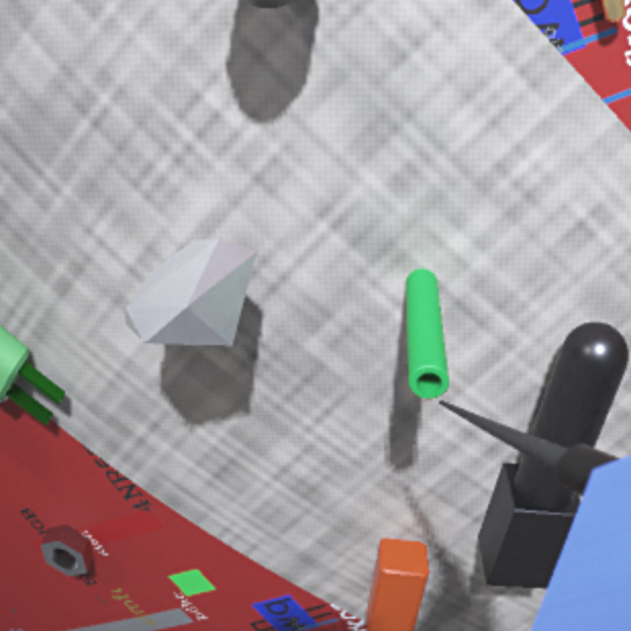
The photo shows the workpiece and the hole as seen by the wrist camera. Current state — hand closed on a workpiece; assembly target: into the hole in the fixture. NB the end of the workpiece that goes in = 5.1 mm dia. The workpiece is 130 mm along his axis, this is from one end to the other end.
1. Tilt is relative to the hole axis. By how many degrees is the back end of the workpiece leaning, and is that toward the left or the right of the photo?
25°, toward the right.
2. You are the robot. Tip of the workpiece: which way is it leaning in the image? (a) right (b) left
b
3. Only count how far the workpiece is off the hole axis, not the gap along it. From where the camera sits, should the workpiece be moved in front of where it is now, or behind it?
behind
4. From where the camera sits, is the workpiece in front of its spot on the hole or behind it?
in front
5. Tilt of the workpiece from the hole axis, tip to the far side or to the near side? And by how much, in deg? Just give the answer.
far side, 19°
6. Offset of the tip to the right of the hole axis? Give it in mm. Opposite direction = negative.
+2.4
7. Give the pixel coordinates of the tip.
[441, 402]
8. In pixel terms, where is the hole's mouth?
[429, 383]
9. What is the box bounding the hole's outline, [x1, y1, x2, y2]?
[416, 372, 442, 393]
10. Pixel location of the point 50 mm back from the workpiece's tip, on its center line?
[569, 463]
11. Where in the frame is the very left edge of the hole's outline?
[416, 384]
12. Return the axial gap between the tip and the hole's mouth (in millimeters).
10.2 mm
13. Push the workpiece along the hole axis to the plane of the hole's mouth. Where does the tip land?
[438, 378]
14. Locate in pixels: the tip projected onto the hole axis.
[431, 407]
